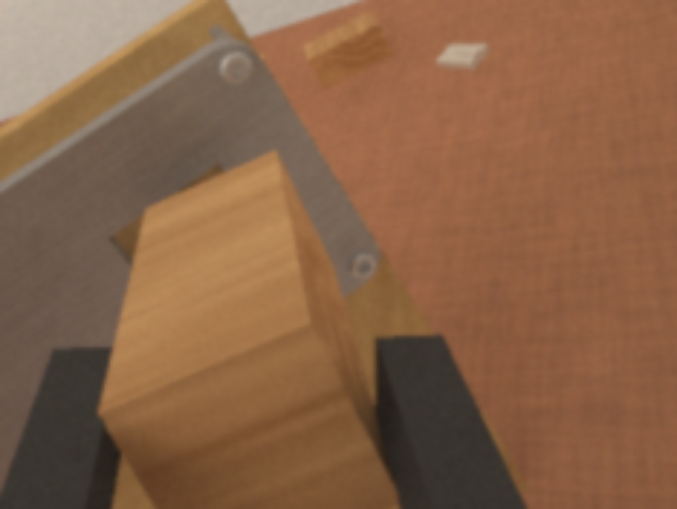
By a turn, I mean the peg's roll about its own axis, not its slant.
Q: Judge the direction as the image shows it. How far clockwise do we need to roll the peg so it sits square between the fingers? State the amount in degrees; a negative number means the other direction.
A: 24
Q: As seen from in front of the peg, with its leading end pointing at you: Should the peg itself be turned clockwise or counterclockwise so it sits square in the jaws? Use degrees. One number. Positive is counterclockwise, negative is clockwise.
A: 24
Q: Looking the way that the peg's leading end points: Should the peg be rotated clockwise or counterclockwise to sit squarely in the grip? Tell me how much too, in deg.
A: clockwise, 24 degrees
